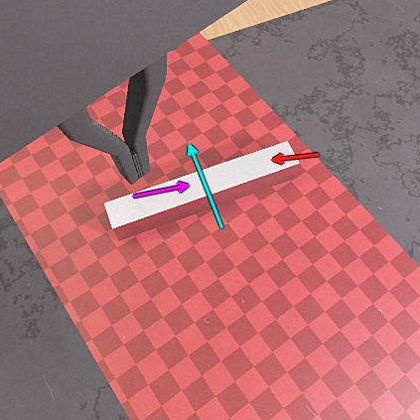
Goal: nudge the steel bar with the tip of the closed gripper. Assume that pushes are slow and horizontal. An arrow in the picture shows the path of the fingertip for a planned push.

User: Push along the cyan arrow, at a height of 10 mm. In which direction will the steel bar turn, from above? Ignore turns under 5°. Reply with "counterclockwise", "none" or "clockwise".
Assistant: counterclockwise
